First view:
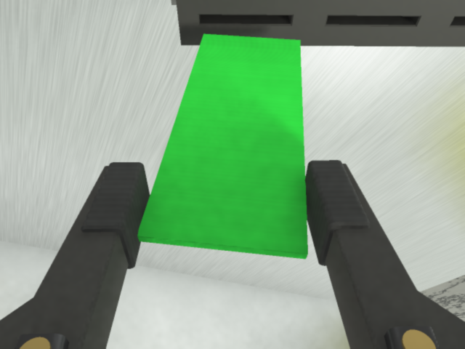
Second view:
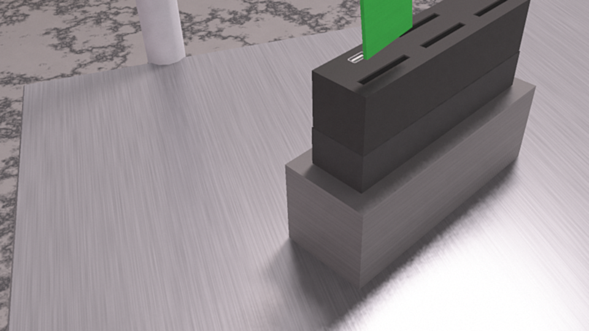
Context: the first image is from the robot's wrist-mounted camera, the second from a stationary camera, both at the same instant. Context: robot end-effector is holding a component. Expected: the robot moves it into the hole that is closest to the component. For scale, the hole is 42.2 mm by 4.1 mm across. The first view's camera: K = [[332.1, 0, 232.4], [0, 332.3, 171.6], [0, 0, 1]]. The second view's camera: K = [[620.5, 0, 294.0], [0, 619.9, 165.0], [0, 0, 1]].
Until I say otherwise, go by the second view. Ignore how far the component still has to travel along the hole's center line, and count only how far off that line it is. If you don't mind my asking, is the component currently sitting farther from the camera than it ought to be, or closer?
farther
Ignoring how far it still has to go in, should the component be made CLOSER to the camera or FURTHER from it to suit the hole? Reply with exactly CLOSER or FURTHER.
CLOSER
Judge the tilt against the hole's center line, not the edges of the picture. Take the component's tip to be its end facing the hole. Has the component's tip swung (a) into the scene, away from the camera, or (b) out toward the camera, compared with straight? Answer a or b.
a
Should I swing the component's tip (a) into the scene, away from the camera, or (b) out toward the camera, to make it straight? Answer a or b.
b
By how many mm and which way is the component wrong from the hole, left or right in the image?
1.3 mm right
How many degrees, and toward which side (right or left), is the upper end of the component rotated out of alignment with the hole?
5° to the left
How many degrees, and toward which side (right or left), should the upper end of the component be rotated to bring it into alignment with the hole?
5° to the right
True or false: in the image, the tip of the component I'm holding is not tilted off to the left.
True
